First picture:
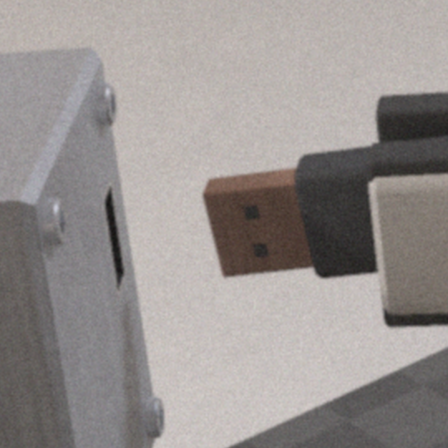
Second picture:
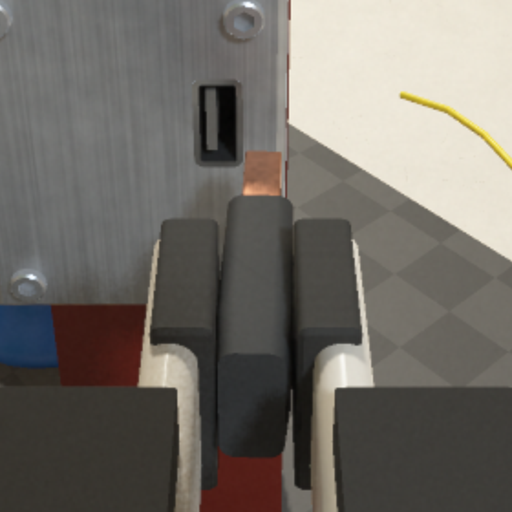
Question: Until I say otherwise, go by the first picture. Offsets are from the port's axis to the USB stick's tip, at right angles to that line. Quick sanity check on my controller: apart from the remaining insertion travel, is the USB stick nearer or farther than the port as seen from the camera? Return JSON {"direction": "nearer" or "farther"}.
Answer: {"direction": "farther"}
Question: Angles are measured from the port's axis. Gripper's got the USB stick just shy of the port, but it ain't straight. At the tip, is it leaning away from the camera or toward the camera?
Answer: Away
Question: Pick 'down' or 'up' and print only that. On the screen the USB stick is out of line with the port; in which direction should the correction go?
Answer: down
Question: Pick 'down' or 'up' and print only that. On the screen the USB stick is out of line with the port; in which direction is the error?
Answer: up
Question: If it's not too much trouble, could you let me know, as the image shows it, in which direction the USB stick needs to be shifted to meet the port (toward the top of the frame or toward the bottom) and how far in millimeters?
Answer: Toward the bottom of the frame, 0.6 mm
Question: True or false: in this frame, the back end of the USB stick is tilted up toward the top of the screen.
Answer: True
